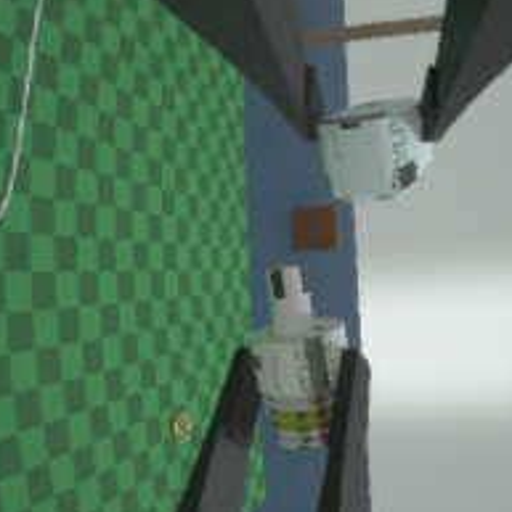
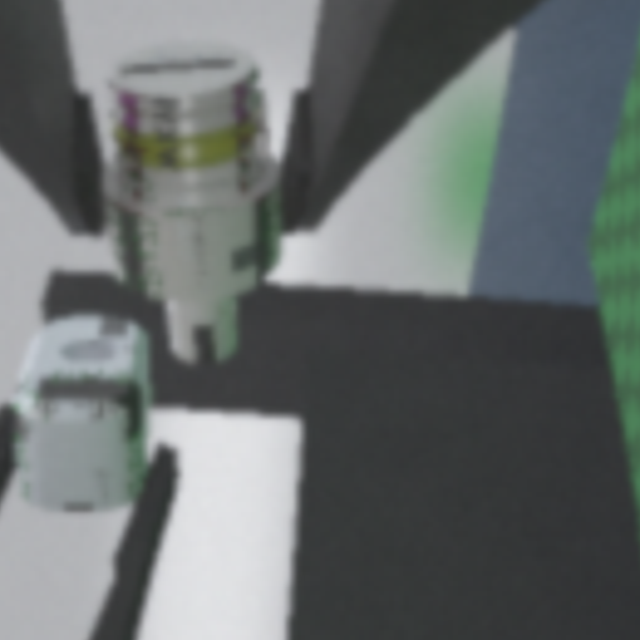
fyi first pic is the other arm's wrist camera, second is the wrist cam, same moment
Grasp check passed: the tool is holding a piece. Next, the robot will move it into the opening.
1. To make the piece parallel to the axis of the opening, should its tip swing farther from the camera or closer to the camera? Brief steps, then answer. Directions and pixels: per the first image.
Tip at [284, 266]
30 mm back along its center line: [305, 388]
If it were straight, that would be at [308, 375]
The difference has a component of 15.2 px closer to the camera
At about 2.1 px/mm, that's 15.2 / 2.1 = 7.2 mm
Its tail end leans asin(7.2 / 30) = 14° that way, so its tip points farther from the camera
Final answer: closer

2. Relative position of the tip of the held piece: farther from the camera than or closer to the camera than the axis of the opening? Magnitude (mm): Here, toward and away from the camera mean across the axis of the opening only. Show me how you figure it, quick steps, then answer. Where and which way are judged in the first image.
The first image: tip at [284, 266], opening at [383, 179]
The second image: tip at [204, 344], opening at [89, 350]
Let g be the gap along the axis, d the offset away from the first image's camera, and s the offset to the right in the first image
s ≈ -27.6 mm
In the first image it looks 16.6 mm out along the axis: 0.97 g - 0.23 d - 0.02 s = 16.6
In the second image it looks 0.1 mm out along the axis: 0.92 g + 0.35 d + 0.18 s = 0.1
Solving: g = 12.3 mm, d = -17.9 mm
Final answer: closer, 17.9 mm

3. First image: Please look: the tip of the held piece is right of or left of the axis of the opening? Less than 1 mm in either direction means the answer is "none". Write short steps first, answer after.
Tip at [284, 266], opening at [383, 179]
Gap along the axis ≈ 12.3 mm
Pushed straight in, it lands at [273, 216]
Its miss has a component of 115.1 px left
Scale that way ≈ 4.17 px/mm
Offset = 115.1 / 4.17 = 27.6 mm
Final answer: left

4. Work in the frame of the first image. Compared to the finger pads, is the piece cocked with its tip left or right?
left

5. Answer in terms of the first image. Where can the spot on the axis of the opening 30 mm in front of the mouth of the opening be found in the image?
[399, 285]

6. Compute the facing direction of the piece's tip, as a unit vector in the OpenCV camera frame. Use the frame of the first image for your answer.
[-0.15, -0.99, -0.07]

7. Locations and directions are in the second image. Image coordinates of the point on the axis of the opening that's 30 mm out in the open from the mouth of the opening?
[82, 177]

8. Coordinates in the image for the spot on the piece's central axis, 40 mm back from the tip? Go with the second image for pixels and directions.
[183, 83]

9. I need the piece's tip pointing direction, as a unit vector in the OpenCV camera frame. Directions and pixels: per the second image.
[0.07, 0.77, 0.63]

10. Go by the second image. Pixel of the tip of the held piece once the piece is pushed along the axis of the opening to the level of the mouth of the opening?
[205, 421]
